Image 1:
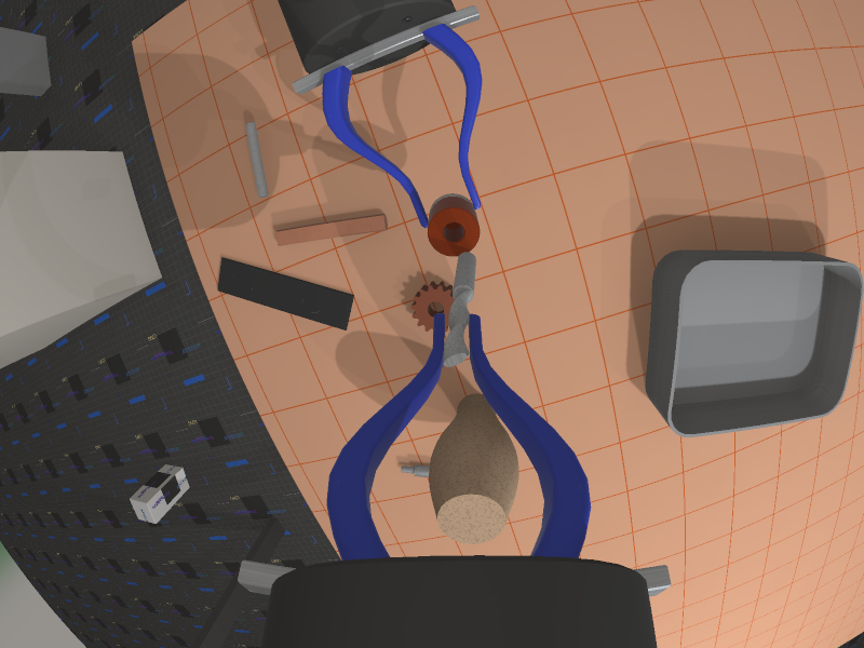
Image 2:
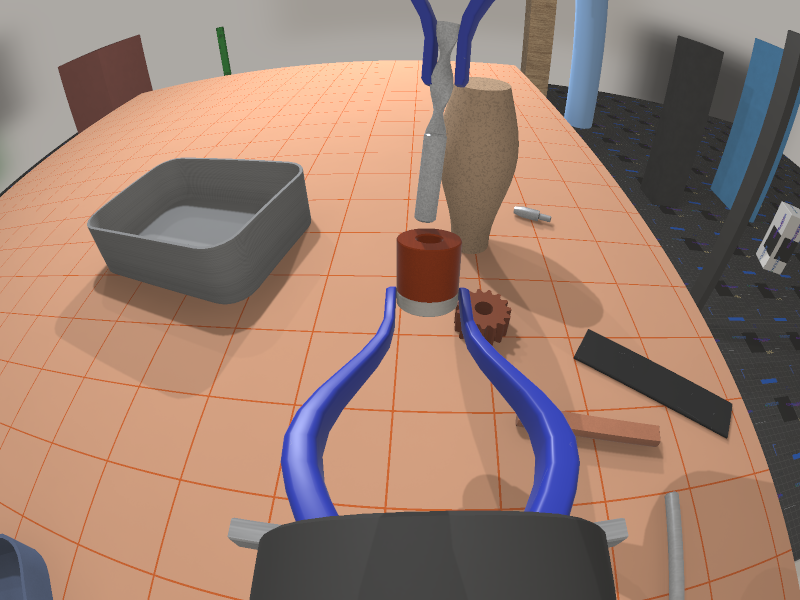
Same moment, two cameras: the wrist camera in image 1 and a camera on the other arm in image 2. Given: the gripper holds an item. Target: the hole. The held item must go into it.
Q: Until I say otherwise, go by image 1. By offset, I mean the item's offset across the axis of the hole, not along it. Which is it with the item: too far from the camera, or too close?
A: Too far from the camera, 12.6 mm.
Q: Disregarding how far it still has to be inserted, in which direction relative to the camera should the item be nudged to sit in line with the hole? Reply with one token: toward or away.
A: toward
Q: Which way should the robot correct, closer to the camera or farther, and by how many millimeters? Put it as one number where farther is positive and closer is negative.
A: -12.6 mm
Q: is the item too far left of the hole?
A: no
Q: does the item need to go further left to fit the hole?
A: yes
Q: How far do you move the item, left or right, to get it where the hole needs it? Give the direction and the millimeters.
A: 4.9 mm left
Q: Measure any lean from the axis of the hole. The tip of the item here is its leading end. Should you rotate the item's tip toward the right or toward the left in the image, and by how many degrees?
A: Toward the left, 5°
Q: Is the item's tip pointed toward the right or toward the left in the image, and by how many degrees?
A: Toward the right, 5°
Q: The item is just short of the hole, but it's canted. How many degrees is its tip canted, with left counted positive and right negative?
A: -5°
